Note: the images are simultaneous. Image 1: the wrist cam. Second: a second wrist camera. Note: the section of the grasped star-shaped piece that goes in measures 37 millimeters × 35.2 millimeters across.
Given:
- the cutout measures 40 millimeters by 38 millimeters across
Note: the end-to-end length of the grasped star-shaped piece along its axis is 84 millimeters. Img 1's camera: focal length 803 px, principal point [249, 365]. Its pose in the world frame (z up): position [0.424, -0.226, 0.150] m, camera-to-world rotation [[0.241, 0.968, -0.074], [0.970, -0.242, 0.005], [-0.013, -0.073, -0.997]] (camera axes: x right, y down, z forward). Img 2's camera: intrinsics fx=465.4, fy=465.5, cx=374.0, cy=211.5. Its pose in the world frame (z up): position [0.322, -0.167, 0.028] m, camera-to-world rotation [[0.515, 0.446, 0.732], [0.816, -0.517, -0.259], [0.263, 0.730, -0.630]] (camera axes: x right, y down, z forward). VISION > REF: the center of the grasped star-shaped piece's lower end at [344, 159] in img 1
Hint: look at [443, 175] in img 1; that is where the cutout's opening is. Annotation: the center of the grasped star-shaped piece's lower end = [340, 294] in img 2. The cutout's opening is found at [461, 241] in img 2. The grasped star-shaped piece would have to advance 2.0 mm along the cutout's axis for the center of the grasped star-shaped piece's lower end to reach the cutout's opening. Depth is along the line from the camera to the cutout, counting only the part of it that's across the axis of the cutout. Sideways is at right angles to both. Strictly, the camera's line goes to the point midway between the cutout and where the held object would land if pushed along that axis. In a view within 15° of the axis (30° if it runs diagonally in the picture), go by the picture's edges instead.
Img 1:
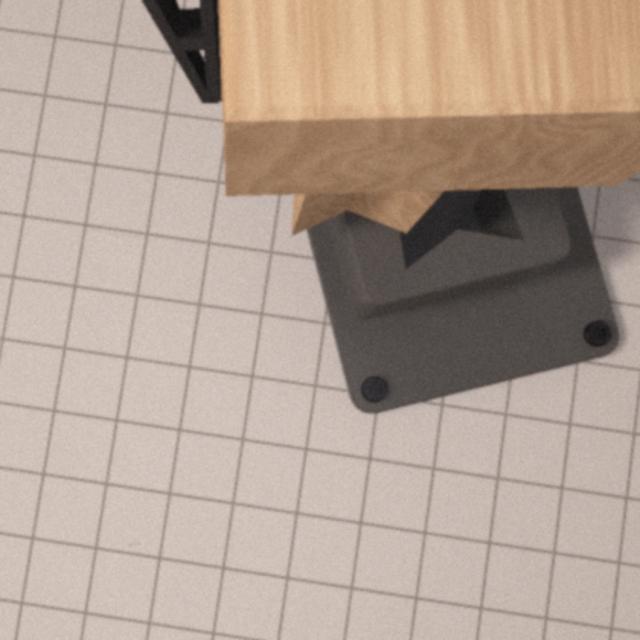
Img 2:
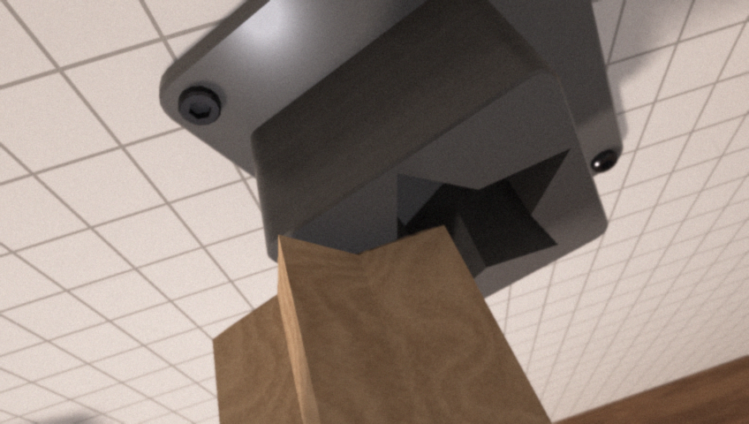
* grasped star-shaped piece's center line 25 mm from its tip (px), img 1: [365, 109]
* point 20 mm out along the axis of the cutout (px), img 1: [468, 140]

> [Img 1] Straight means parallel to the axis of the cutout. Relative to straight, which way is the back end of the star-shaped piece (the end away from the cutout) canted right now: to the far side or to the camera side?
Far side

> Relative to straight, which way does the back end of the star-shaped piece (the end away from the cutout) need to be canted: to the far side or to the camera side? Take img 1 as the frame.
Camera side
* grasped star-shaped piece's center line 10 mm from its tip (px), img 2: [358, 353]

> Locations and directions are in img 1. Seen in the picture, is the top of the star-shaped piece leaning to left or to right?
right

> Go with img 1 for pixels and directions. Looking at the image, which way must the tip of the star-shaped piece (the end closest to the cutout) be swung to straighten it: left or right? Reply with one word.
right

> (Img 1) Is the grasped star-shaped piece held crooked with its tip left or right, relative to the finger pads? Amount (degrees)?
3° left
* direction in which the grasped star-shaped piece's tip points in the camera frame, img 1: [-0.03, 0.09, 1.00]
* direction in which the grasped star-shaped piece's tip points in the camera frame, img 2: [-0.30, -0.71, 0.64]
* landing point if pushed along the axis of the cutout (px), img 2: [337, 283]
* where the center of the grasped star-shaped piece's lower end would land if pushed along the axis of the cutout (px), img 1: [343, 162]

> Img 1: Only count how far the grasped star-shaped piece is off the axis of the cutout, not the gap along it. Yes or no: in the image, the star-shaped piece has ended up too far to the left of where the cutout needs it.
Yes

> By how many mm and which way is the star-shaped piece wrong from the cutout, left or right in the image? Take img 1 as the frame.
19.2 mm left

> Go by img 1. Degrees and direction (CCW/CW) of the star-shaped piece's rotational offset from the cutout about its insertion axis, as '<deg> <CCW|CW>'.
12 CW

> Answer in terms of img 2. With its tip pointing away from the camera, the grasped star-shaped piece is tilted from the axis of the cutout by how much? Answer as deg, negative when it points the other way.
1
